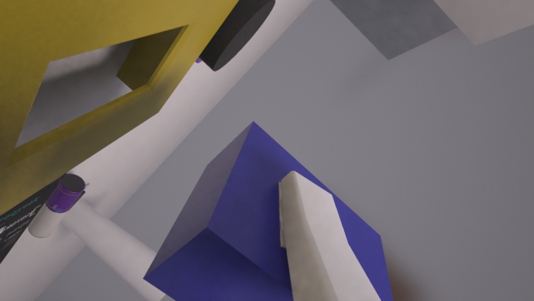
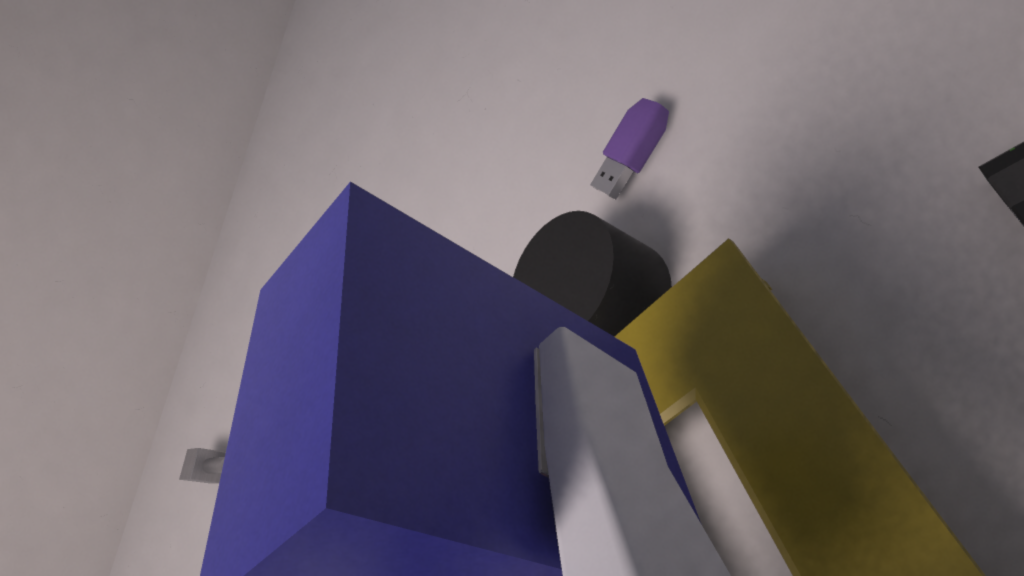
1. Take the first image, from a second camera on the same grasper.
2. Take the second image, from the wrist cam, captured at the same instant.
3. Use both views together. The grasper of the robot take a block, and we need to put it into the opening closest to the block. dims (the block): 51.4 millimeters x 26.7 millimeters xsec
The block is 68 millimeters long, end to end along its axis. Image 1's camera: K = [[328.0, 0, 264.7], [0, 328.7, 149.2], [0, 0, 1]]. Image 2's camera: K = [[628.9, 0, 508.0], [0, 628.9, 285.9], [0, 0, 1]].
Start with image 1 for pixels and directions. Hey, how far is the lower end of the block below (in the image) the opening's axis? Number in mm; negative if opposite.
5.8
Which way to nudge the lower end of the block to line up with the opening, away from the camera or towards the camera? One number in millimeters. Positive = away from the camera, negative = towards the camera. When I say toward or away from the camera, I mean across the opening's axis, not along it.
-5.0
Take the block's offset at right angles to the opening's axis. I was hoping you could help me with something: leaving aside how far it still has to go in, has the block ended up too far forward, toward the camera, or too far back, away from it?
back
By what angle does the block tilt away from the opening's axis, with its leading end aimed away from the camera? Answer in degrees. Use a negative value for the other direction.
-7
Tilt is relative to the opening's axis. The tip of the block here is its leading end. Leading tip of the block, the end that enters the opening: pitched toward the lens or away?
Toward the lens
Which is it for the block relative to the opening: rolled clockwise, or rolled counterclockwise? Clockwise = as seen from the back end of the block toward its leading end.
Clockwise
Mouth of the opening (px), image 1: (119, 81)
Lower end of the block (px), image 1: (207, 186)
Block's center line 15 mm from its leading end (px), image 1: (245, 217)
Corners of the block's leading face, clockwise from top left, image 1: (207, 164), (253, 120), (206, 227), (142, 278)
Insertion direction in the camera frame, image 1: [-0.73, -0.67, -0.13]
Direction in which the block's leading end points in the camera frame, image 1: [-0.73, -0.64, -0.24]
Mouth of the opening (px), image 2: (698, 530)
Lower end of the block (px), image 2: (620, 494)
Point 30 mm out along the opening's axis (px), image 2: (613, 517)
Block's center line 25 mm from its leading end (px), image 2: (523, 457)
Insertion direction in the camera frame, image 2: [0.74, 0.31, 0.60]
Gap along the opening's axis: 36.5 mm
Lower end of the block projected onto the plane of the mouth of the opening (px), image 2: (724, 513)
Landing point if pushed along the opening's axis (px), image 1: (108, 100)
